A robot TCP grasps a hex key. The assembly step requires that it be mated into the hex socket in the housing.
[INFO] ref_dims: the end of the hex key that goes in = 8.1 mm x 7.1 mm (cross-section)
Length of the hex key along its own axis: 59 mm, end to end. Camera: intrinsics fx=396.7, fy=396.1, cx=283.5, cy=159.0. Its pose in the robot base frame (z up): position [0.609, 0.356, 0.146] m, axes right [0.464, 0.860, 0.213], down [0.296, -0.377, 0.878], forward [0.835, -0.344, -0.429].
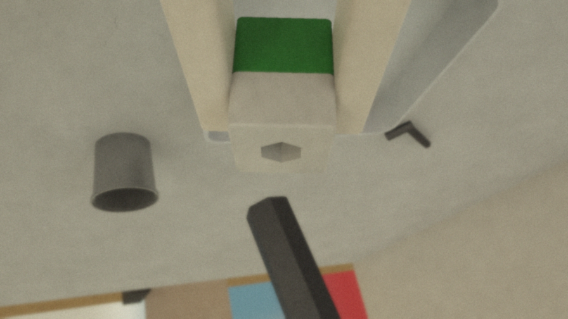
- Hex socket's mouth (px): [281, 152]
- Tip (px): [265, 205]
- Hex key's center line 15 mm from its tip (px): [299, 288]
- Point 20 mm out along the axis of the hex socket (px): [279, 262]
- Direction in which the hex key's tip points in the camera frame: [-0.39, -0.83, 0.40]
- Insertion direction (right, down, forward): [0.02, -0.90, 0.43]
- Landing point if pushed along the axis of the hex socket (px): [267, 152]
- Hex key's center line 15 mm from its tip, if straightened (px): [261, 295]

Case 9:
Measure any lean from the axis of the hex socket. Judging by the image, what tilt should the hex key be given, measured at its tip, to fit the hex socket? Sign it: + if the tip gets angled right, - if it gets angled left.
24°

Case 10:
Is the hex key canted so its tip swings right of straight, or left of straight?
Left

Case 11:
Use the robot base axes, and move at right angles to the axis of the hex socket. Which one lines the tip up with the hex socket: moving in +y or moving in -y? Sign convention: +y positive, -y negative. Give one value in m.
0.0022

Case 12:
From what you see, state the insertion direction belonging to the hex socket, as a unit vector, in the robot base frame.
[0.10, 0.21, -0.97]

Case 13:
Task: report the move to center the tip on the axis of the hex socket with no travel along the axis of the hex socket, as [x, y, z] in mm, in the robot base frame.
[1.3, 2.2, 0.6]

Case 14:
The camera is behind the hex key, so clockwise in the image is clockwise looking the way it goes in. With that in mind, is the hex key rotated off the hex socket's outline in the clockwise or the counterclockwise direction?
It's rotated off in the clockwise direction.

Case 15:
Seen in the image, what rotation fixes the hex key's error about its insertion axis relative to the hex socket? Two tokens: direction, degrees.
anticlockwise 10

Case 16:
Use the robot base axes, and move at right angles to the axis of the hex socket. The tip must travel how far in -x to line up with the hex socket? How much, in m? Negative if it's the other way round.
-0.0013

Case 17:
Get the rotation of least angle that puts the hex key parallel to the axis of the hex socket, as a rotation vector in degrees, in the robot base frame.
[21, -11, 0]
